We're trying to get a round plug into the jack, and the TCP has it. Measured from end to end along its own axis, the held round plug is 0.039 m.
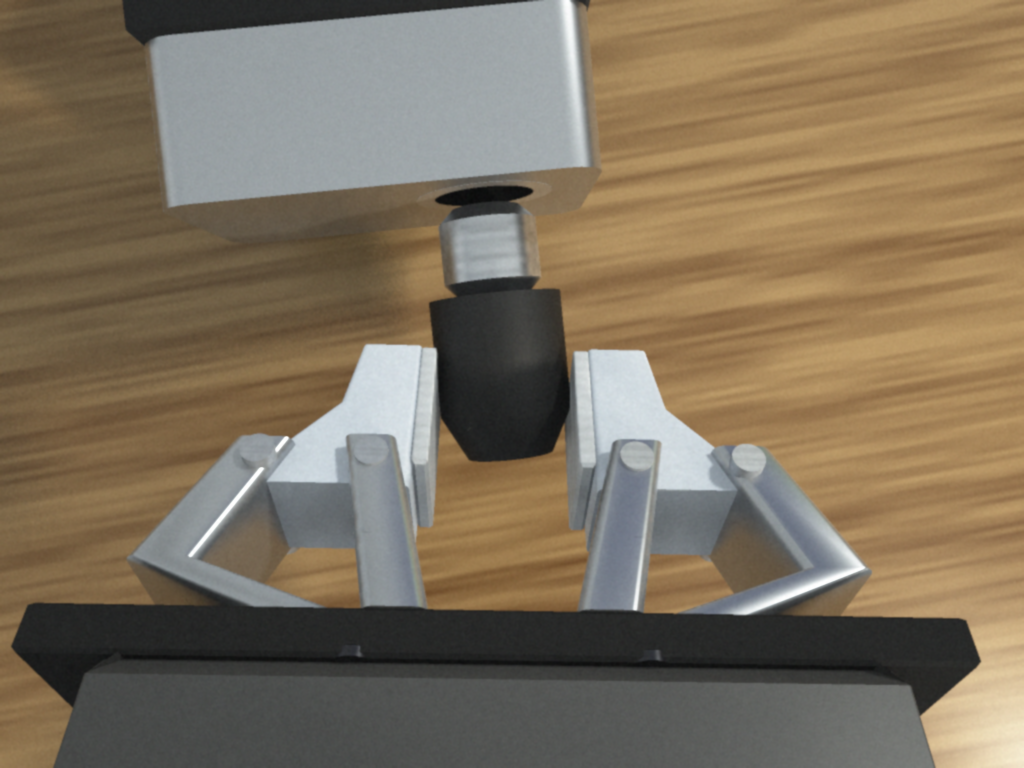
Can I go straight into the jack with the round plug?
Yes. It's lined up and straight, so push it straight in.
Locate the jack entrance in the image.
(484, 195)
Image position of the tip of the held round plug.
(485, 208)
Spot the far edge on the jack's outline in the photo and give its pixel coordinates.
(485, 204)
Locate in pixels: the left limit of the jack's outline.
(435, 200)
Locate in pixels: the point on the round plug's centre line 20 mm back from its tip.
(498, 334)
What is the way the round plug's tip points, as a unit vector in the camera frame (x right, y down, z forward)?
[-0.10, -0.99, -0.04]
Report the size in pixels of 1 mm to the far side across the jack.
1.2
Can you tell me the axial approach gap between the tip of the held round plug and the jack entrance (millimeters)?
2
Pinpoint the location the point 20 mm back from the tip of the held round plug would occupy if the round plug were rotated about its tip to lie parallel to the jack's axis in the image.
(498, 334)
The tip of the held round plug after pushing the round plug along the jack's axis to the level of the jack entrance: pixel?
(484, 195)
